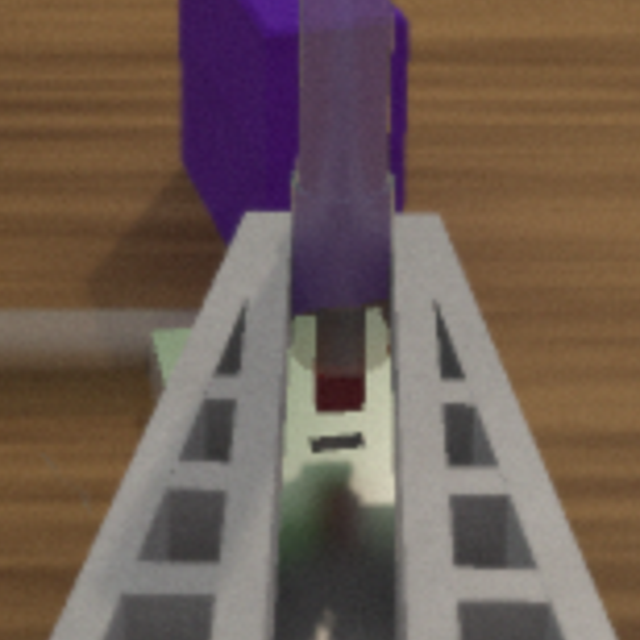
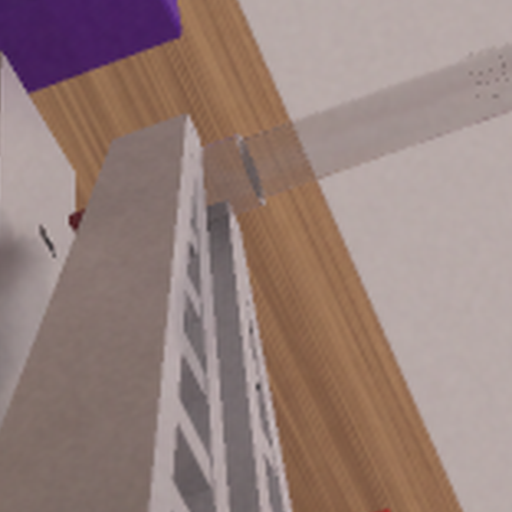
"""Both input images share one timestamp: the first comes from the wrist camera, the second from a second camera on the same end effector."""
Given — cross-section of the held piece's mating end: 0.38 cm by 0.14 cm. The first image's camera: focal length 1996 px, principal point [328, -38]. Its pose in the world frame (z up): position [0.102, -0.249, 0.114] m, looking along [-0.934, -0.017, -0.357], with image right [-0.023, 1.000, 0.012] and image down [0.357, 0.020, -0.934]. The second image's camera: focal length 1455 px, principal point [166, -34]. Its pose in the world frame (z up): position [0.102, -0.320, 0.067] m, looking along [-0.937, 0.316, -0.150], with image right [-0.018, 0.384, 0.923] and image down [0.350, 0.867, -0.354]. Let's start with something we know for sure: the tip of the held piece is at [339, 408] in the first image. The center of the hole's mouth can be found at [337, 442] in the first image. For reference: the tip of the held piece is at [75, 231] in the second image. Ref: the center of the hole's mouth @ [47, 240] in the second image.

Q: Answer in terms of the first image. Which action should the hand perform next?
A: Turn the held piece 5.4 deg anticlockwise, as seen from its back end. Then push it straight in.
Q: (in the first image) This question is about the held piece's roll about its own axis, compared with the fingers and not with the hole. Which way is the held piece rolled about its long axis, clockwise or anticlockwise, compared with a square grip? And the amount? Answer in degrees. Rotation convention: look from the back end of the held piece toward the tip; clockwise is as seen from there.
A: Hard to tell from this view: probably between 3.0 deg clockwise and 33.0 deg anticlockwise. I'd look again from closer, or from another side.
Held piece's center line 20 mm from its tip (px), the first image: [343, 181]
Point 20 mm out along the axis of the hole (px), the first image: [341, 219]
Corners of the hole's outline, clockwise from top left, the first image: [309, 439], [360, 433], [365, 445], [314, 451]
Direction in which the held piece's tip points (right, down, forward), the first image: [-0.01, 0.93, 0.36]
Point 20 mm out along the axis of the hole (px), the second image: [221, 179]
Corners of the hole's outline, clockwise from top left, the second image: [39, 222], [56, 247], [56, 259], [39, 233]
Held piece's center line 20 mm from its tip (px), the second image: [250, 169]
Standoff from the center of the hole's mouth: 3.2 mm
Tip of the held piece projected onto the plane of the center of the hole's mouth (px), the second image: [48, 241]
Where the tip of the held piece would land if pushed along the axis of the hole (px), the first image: [338, 442]
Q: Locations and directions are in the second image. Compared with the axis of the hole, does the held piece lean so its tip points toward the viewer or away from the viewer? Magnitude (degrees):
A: 0.0 deg
